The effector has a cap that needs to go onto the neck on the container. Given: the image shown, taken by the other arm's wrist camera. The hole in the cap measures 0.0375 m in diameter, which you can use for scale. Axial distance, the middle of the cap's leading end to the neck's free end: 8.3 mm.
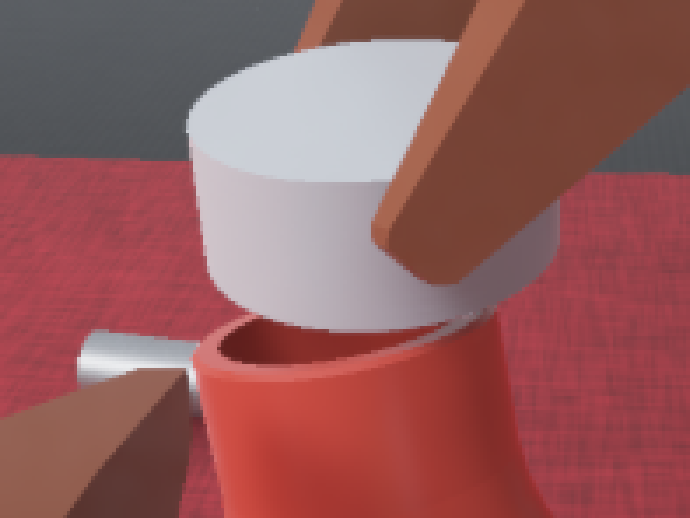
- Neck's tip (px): [342, 323]
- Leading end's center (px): [382, 240]
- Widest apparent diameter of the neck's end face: 298 px
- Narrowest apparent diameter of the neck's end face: 75 px
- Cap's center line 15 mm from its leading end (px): [372, 122]
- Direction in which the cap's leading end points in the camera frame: [0.09, 0.93, 0.37]
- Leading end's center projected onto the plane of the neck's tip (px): [395, 308]
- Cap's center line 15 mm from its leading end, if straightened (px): [359, 115]

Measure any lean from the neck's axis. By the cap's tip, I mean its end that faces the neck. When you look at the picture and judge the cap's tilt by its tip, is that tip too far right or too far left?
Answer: The tip is too far left.

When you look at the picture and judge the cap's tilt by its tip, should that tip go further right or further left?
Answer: The tip should go further right.

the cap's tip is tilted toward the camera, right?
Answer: no

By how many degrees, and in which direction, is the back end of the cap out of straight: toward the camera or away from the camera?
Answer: 16°, toward the camera
